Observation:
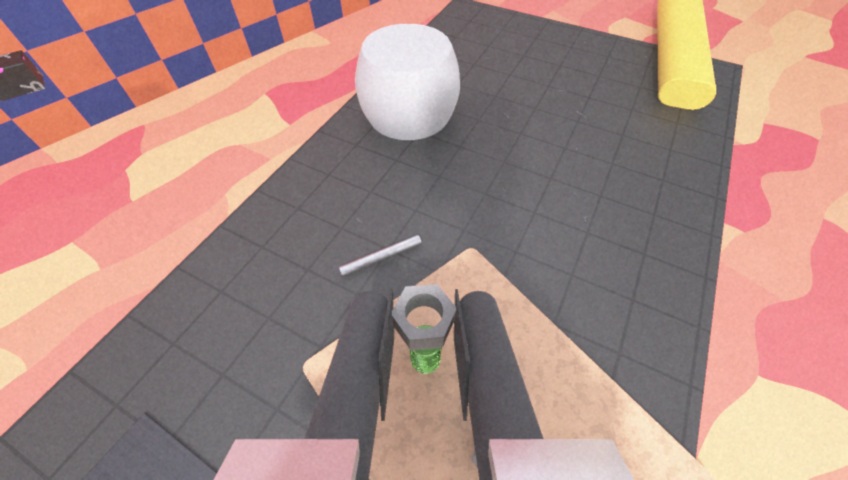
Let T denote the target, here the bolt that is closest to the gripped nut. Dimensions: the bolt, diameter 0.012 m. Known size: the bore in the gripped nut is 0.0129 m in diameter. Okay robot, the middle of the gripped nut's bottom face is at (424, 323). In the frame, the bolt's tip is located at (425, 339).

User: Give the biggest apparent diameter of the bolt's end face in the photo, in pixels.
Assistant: 33 px
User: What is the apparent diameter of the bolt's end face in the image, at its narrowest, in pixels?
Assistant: 31 px
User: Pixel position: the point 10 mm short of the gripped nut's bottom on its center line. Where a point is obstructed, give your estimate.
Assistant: (424, 310)
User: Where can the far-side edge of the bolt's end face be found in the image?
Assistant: (425, 324)
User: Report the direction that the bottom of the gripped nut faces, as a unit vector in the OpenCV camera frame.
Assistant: [0.00, 0.58, 0.82]
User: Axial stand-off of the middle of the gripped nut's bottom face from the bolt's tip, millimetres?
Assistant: 1.5 mm
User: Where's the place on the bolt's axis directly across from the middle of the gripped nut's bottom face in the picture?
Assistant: (425, 338)
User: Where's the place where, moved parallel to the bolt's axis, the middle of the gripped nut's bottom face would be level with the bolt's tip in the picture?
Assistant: (424, 324)
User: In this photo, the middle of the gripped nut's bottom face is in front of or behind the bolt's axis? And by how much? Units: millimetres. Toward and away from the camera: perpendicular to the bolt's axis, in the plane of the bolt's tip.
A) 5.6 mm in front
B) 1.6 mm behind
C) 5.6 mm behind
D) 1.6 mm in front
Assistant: C
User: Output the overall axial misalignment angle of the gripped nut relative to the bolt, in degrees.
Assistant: 0 deg
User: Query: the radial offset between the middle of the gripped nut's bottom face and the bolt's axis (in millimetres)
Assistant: 5.7 mm
